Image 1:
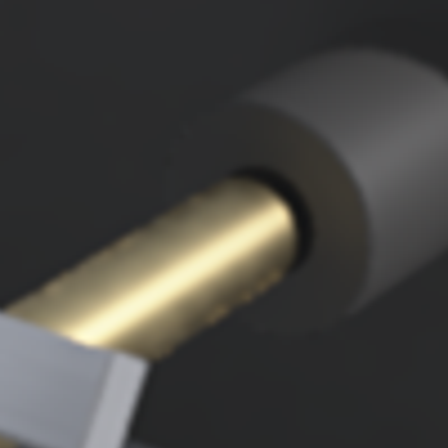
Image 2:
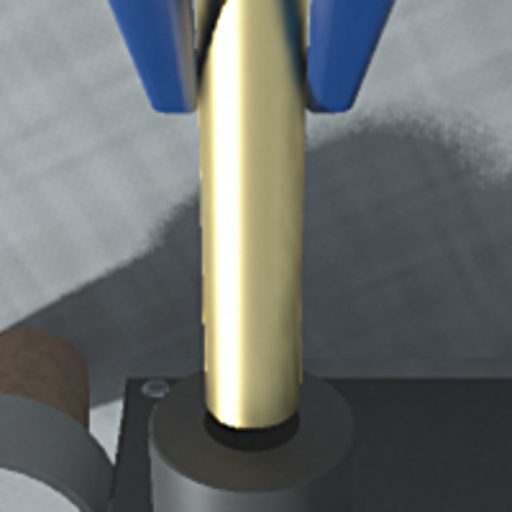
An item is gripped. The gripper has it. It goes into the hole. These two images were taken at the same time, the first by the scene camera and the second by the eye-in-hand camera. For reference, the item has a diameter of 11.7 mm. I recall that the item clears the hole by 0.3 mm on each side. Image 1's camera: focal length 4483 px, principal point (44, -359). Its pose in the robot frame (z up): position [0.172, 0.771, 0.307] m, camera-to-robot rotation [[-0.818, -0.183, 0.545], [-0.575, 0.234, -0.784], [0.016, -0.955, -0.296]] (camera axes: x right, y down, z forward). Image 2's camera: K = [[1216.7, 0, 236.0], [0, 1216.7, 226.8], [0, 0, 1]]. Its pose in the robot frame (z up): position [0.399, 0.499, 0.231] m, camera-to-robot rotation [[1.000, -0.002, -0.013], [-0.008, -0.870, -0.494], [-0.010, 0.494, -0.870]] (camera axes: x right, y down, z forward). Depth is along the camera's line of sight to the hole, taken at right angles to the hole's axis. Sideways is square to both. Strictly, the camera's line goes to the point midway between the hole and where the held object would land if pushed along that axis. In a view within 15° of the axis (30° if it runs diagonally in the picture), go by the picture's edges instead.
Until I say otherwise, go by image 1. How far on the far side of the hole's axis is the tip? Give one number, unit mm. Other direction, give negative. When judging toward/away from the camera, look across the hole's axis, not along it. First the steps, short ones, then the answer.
Image 1: tip at (246, 231), hole at (265, 220)
Image 2: tip at (252, 397), hole at (251, 420)
Let g be the gap along the axis, d the offset away from image 1's camera, and s the offset downward in image 1
s ≈ -0.1 mm
In image 1 it looks 2.3 mm out along the axis: 0.63 g + 0.78 d = 2.3
In image 2 it looks 0.1 mm across the axis (right is positive): 0.75 d - 0.66 s = 0.1
Solving: g = 3.6 mm, d = 0.0 mm
So: 0.0
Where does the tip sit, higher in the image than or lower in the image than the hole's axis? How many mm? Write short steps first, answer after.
Tip at (246, 231), hole at (265, 220)
Gap along the axis ≈ 3.5 mm
Pushed straight in, it lands at (264, 220)
Its miss has a component of 0.7 px up in the image
Scale that way ≈ 9.61 px/mm
Offset = 0.7 / 9.61 = 0.1 mm
So: Higher, 0.1 mm
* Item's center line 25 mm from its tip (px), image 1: (111, 316)
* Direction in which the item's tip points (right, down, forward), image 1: [0.57, -0.23, 0.78]
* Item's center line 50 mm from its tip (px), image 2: (251, 14)
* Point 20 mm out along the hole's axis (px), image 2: (251, 286)
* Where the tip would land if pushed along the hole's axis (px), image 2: (252, 420)
